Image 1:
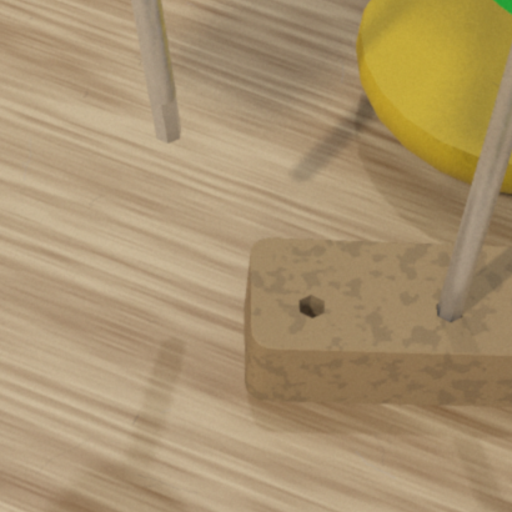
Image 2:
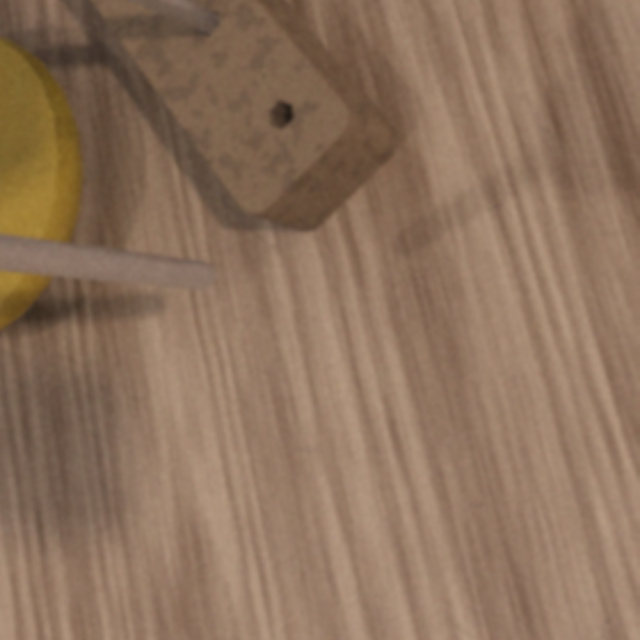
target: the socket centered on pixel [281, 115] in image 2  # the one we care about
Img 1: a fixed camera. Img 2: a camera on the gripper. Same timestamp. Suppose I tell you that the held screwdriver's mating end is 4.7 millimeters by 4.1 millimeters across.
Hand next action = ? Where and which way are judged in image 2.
Tilt the held screwdriver's rear end 4° up in the image and 7° away from the camera, pivoting on its tip. Twist it 4° counterclockwise, as seen from its rear end. Move the held screwdriver 28.9 mm up in the image and 14.8 mm away from the camera. Then push it straight in.
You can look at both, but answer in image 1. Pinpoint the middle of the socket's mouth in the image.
(312, 306)
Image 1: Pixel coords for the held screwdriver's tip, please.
(169, 134)
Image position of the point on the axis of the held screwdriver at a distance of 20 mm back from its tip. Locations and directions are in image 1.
(155, 52)
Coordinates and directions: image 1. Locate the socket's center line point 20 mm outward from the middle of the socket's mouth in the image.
(324, 237)
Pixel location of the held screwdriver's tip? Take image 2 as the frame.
(204, 276)
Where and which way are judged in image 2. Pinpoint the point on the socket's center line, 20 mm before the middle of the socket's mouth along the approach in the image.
(213, 86)
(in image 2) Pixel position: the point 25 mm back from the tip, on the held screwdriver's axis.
(116, 265)
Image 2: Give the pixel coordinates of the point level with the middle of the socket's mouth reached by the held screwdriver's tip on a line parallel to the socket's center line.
(290, 300)
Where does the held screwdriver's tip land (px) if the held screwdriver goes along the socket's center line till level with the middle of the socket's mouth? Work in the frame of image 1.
(165, 223)
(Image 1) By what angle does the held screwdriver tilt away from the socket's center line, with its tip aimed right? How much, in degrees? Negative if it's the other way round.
8
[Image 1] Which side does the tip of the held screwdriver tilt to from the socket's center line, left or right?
right
